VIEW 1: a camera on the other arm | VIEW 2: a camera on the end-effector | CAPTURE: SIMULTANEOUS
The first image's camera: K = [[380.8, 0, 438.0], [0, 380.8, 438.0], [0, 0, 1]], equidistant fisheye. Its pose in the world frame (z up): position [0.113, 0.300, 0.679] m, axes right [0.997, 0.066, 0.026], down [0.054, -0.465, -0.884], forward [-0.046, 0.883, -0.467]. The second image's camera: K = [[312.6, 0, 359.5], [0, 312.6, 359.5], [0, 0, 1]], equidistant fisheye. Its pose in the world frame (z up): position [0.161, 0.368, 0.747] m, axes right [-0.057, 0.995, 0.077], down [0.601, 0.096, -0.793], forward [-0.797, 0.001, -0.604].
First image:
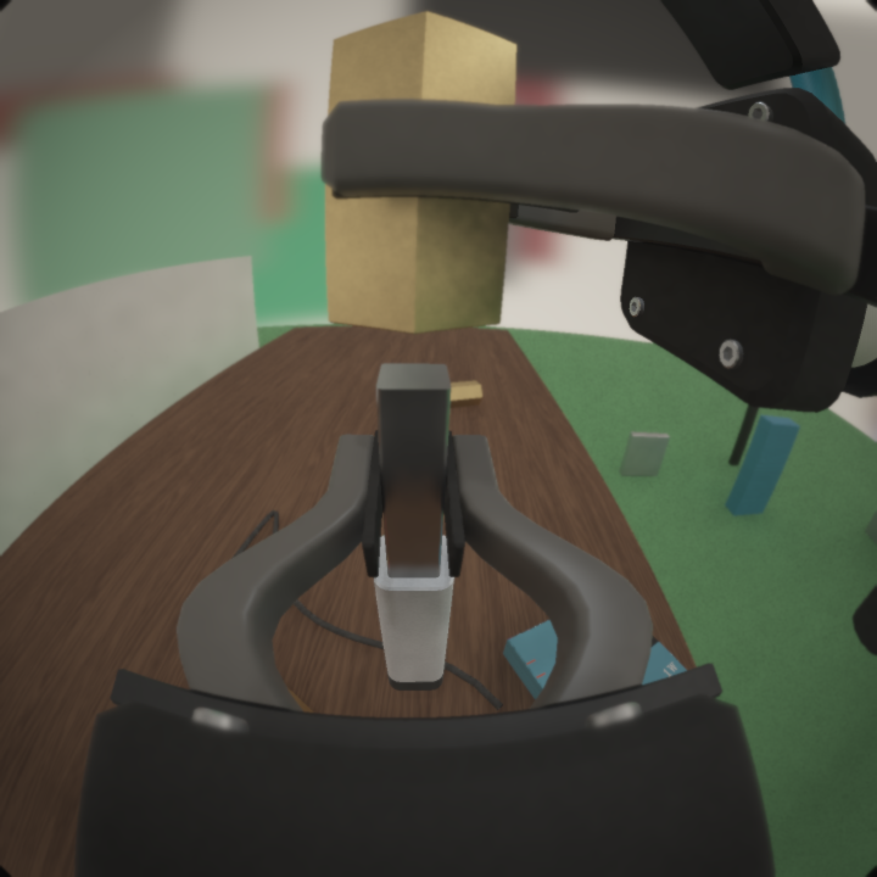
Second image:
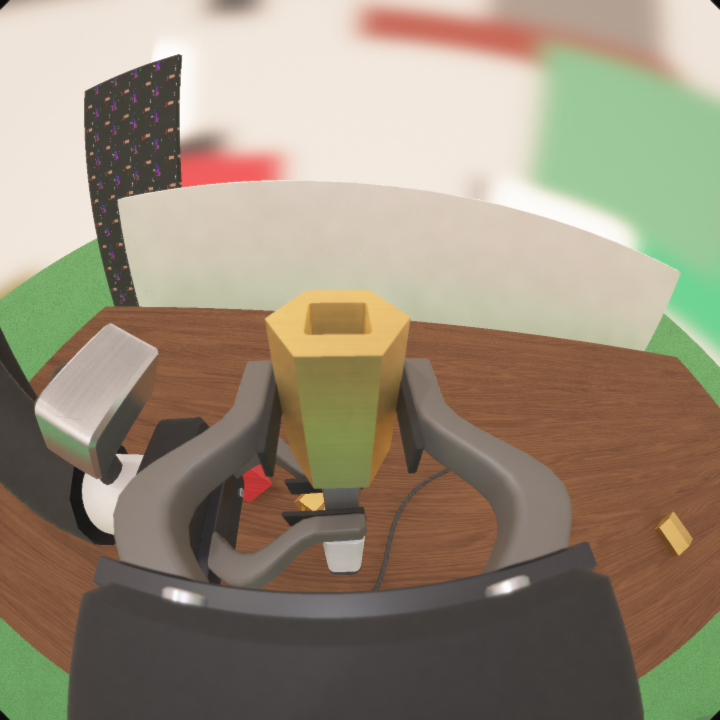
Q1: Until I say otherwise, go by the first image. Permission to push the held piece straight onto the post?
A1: Yes. It's lined up and straight, so slide it straight on.
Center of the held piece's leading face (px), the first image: (414, 312)
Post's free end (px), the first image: (413, 375)
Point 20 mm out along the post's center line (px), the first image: (415, 264)
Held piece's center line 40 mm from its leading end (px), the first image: (422, 85)
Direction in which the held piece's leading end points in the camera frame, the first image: [-0.04, 0.86, 0.51]
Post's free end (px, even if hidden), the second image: (340, 470)
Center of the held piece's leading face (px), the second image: (340, 450)
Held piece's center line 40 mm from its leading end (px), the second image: (337, 341)
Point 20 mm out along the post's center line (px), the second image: (339, 433)
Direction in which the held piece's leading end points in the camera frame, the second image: [-0.03, 0.79, 0.61]
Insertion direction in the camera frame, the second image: [-0.03, 0.79, 0.61]
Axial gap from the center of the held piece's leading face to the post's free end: 11.6 mm
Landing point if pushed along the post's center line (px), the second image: (340, 470)
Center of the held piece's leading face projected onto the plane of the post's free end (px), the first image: (413, 375)
